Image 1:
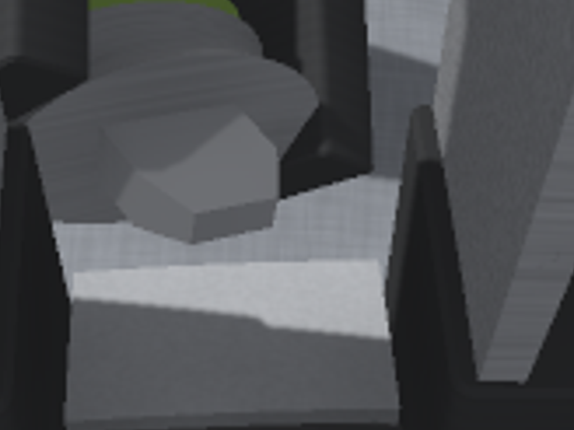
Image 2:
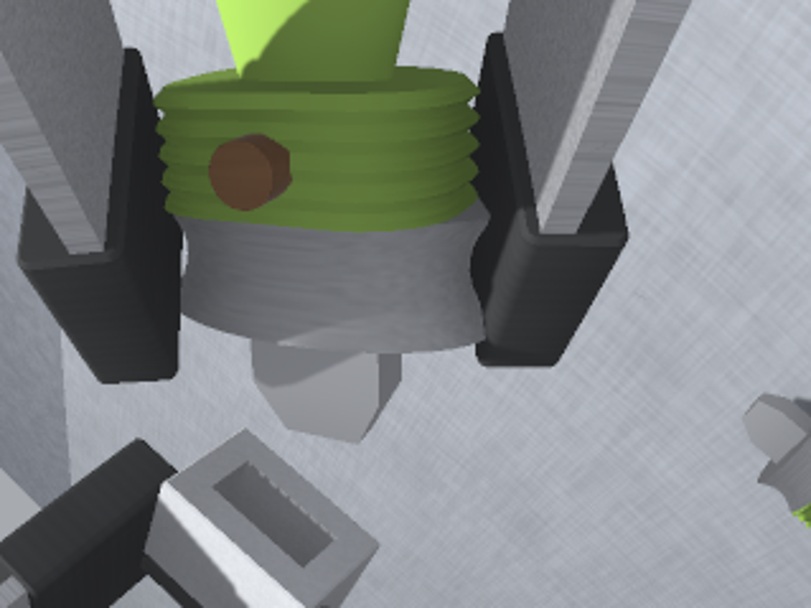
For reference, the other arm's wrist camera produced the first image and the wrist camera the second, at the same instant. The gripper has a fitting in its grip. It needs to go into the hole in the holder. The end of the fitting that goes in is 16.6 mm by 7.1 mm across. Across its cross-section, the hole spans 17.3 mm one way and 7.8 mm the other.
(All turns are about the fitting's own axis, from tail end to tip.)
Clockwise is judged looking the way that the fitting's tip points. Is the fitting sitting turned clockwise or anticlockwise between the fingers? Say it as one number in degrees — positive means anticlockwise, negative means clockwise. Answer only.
-26.8
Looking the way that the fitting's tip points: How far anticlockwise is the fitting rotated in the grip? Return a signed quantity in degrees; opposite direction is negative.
-26.8
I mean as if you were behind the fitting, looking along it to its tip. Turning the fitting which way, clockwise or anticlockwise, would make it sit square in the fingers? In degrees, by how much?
anticlockwise, 26.8°
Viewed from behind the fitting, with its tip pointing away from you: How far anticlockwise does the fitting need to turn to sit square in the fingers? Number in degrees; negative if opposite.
26.8
